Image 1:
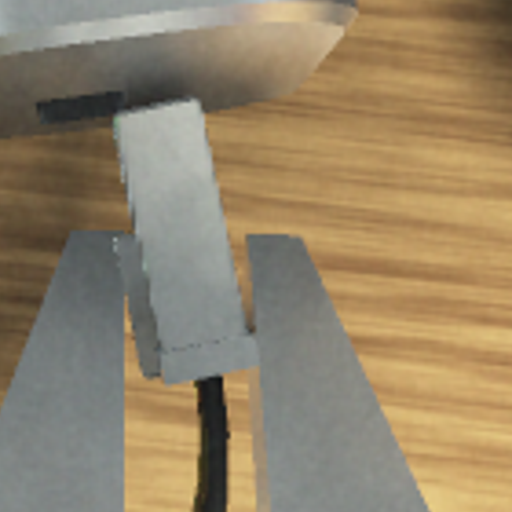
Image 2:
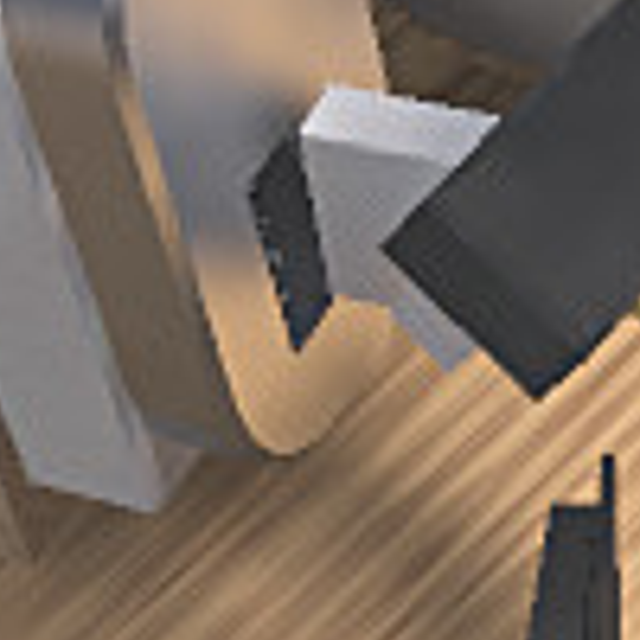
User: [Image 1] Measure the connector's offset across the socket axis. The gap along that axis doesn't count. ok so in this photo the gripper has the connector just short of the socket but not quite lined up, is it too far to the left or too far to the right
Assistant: too far to the right

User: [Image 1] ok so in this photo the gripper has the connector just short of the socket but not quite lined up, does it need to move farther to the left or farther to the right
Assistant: farther to the left

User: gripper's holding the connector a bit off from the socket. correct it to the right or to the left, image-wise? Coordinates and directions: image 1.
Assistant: to the left

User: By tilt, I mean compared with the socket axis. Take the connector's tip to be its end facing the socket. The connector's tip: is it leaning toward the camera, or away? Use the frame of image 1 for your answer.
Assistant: toward

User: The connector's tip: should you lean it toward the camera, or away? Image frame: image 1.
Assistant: away

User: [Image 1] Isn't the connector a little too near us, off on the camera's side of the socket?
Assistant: Yes

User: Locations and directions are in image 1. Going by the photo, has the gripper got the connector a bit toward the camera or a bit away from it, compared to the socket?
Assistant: A bit toward the camera, 1.3 mm.

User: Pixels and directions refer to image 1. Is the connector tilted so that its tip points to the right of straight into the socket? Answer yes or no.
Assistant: no

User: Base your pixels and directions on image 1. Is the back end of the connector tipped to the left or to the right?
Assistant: right

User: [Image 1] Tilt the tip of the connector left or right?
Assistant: Right
